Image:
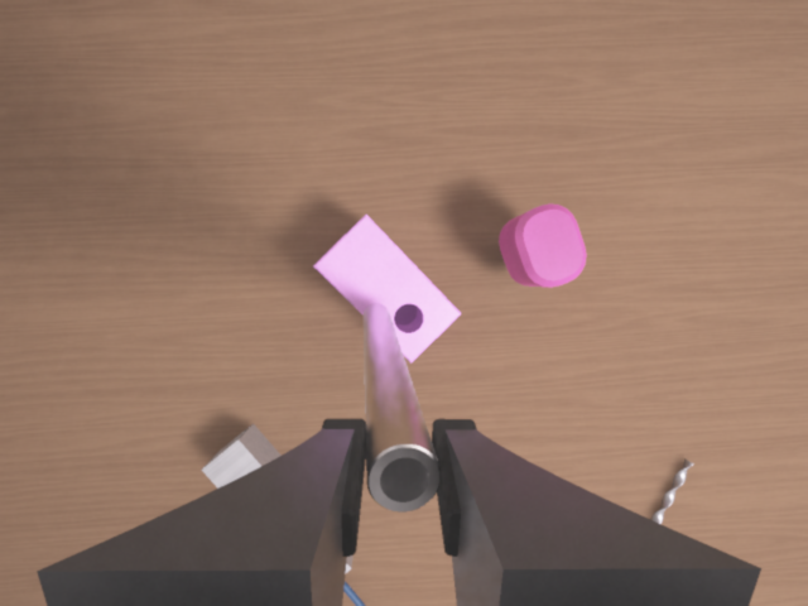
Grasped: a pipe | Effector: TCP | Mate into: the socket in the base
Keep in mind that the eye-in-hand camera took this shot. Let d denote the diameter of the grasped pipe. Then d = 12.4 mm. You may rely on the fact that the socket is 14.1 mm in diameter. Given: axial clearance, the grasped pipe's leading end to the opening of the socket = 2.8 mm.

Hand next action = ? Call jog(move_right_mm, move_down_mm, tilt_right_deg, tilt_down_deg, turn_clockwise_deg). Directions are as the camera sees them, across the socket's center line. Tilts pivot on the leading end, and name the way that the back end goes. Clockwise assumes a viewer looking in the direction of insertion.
jog(15.2, 1.5, 0, -4, 0)
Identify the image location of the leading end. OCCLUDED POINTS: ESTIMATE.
(376, 316)
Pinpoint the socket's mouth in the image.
(408, 318)
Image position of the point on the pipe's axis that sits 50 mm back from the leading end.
(381, 347)
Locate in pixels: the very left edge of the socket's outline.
(393, 318)
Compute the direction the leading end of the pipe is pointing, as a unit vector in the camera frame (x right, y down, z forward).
[-0.10, -0.18, 0.98]
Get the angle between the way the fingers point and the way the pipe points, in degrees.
8°
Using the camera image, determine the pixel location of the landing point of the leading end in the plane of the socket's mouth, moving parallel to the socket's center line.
(376, 315)
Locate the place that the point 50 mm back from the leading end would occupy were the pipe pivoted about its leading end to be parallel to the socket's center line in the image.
(381, 337)
